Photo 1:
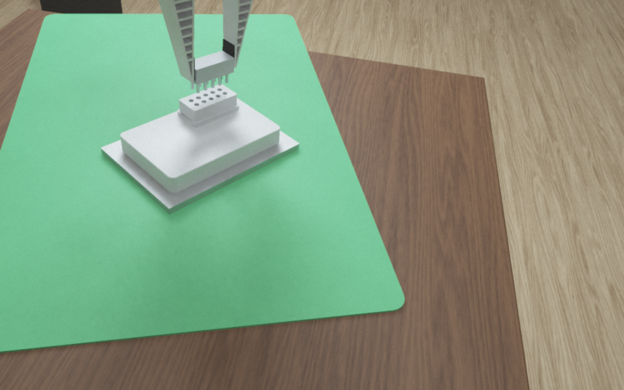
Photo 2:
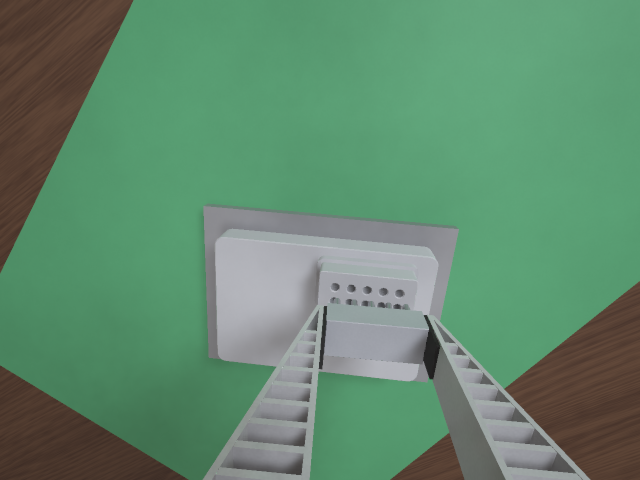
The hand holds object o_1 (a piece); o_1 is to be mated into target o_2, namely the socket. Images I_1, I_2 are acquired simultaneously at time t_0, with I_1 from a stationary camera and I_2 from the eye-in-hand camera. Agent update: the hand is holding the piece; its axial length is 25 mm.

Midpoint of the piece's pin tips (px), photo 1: (209, 85)
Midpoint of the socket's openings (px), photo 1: (208, 96)
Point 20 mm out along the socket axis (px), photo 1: (207, 77)
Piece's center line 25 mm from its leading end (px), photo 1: (209, 60)
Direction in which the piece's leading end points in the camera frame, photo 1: [-0.11, 0.77, 0.63]
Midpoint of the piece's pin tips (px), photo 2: (370, 311)
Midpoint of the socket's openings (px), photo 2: (366, 298)
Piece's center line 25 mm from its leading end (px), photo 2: (375, 342)
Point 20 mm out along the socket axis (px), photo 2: (367, 319)
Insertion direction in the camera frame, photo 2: [0.08, -0.32, 0.94]
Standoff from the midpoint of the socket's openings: 11.6 mm
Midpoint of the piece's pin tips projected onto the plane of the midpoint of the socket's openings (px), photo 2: (369, 299)
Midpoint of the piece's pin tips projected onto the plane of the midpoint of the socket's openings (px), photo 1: (210, 96)
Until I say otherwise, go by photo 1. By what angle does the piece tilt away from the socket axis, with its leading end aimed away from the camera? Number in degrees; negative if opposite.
-1
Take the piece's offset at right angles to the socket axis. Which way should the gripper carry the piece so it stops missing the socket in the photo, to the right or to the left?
It should carry it to the left.
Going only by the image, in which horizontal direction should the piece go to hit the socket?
Leftward
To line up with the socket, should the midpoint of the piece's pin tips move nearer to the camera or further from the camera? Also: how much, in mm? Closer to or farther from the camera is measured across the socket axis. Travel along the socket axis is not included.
Nearer, 0.4 mm
